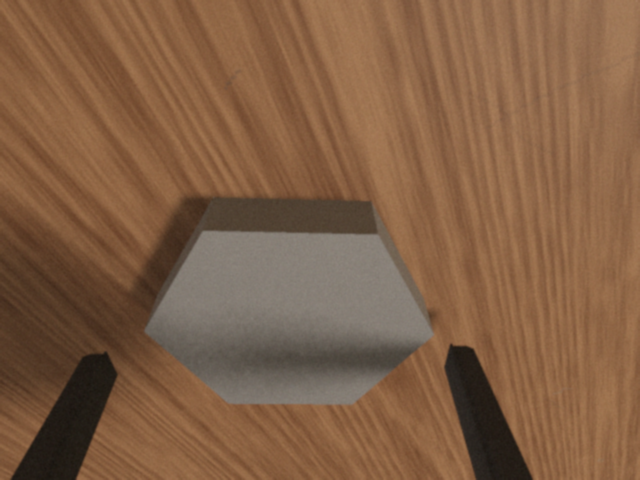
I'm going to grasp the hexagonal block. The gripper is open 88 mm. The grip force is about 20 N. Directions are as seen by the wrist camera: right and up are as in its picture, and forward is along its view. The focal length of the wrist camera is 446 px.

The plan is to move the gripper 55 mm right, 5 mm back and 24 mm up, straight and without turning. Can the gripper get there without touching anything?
No.
